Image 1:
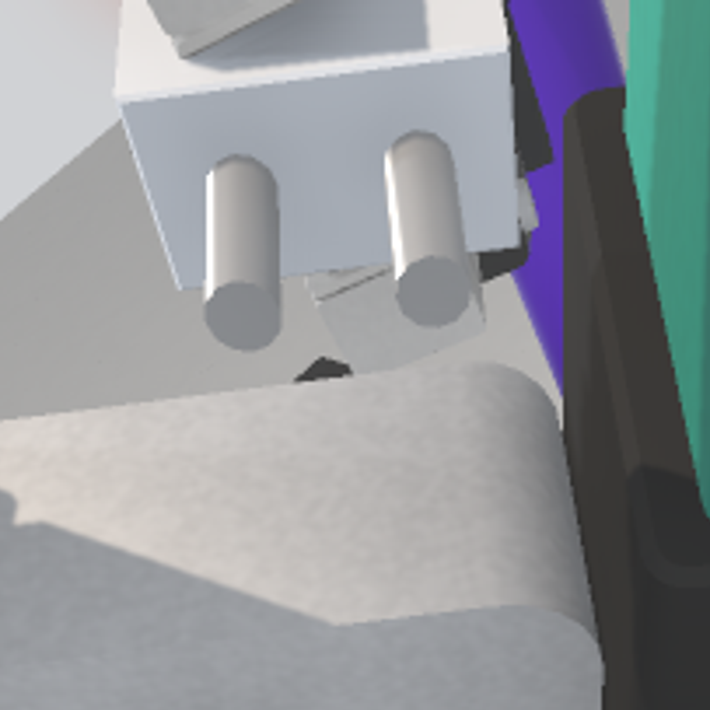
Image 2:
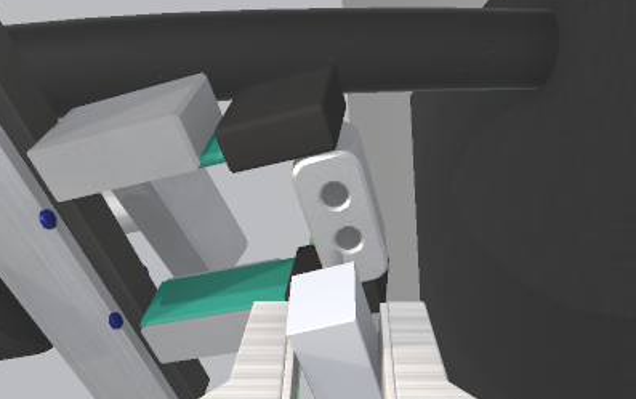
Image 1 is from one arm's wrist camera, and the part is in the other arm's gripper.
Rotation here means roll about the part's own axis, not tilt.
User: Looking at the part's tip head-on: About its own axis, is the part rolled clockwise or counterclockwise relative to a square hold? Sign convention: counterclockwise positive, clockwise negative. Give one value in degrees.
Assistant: -16
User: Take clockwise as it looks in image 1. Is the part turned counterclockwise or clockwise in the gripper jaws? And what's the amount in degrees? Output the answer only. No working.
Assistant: 16 deg clockwise
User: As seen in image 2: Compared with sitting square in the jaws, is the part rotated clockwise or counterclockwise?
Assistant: Counterclockwise
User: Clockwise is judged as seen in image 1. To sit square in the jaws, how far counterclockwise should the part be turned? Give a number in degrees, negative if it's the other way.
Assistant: +16
